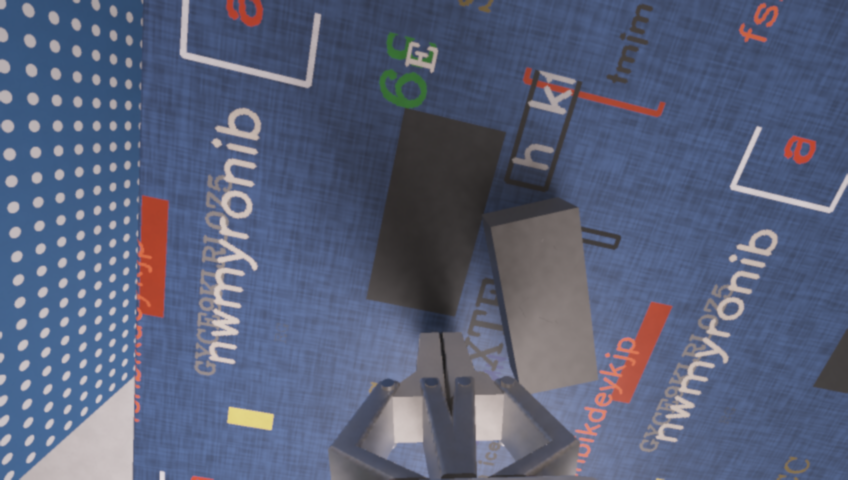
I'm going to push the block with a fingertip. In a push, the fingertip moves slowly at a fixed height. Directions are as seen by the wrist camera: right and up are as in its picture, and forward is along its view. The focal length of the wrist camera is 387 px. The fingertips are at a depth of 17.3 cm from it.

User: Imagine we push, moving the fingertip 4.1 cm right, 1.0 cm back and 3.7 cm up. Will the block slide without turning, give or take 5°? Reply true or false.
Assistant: false
